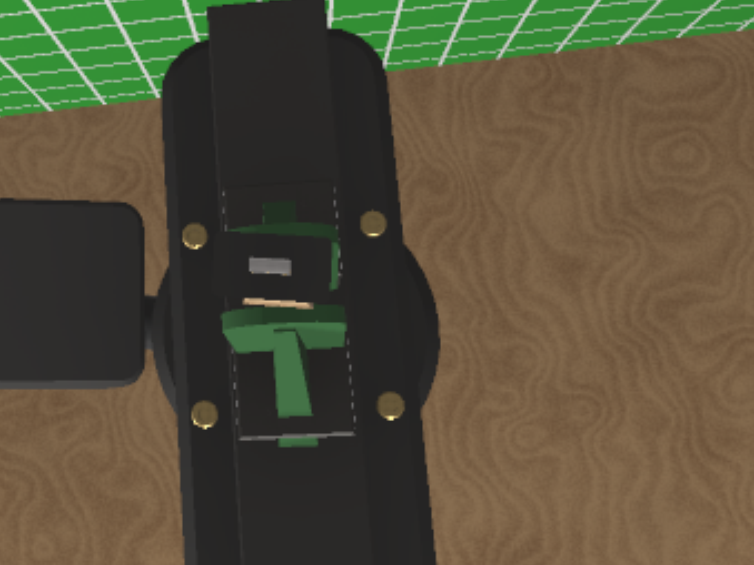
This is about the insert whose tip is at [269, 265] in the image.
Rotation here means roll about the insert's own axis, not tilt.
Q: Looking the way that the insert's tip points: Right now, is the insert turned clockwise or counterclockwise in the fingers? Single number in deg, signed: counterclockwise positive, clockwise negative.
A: 7

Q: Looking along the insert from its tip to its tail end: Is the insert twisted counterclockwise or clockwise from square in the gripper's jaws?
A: clockwise

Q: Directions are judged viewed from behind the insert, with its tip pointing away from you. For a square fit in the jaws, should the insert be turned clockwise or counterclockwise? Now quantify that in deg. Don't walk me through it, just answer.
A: clockwise, 7°
